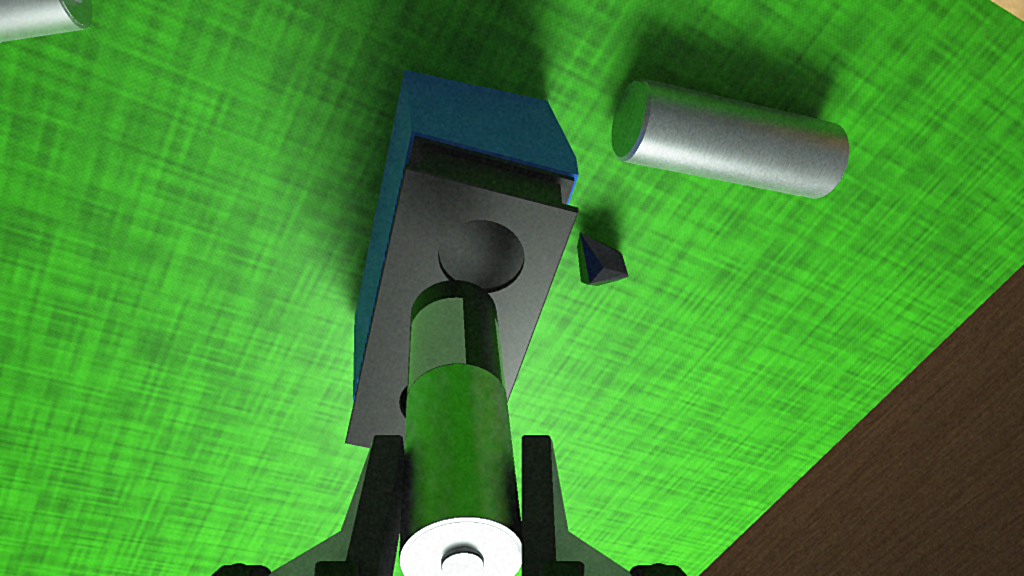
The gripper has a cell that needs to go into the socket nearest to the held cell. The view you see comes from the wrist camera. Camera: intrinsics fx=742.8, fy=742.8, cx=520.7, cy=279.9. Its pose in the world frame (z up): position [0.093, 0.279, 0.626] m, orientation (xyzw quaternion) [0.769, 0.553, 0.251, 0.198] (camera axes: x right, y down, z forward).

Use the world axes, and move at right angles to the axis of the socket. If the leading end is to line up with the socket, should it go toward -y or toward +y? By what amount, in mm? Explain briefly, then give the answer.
Move to the right ≈ 5.4 mm, along [0.38, 0.91, 0.17]
Move further from the camera ≈ -4.0 mm, along [0.92, -0.39, 0.03]
y: 5.4 × 0.91 + -4.0 × -0.39 = 6.5 mm
Answer: 6.5 mm +y

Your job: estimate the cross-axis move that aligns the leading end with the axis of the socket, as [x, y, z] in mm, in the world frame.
[-1.7, 6.5, 0.8]

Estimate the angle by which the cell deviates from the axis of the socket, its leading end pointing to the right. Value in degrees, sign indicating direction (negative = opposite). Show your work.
Leading end at (454, 314)
50 mm back along its center line: (459, 469)
If it were straight, that would be at (434, 470)
The difference has a component of 24.9 px to the right
At about 5.29 px/mm, that's 24.9 / 5.29 = 4.7 mm
Its tail end leans asin(4.7 / 50) = 5° that way, so its leading end points to the left
Answer: -5

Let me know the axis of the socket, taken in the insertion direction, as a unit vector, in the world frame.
[0.09, 0.15, -0.98]

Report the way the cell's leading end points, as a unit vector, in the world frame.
[0.07, 0.06, -1.00]

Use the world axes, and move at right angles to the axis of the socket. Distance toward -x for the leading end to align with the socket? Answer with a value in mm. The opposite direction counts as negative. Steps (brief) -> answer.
Move to the right ≈ 5.4 mm, along [0.38, 0.91, 0.17]
Move further from the camera ≈ -4.0 mm, along [0.92, -0.39, 0.03]
x: 5.4 × 0.38 + -4.0 × 0.92 = -1.6 mm
Answer: 1.6

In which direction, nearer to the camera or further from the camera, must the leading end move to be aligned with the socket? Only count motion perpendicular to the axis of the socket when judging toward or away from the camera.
Nearer

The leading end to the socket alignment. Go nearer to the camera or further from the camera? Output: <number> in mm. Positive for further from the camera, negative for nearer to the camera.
-4.0

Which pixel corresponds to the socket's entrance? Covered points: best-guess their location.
(481, 257)

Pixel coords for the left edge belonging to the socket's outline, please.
(438, 253)

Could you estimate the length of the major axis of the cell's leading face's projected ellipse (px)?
85

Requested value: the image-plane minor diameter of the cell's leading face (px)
69

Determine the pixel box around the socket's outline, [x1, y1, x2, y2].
[438, 220, 524, 293]

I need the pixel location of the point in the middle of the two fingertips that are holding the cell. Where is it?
(463, 458)

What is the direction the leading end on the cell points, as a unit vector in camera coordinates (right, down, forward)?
[-0.10, -0.55, 0.83]

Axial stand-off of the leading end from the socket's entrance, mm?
21.2 mm

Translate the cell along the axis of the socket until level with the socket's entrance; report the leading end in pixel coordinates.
(460, 268)
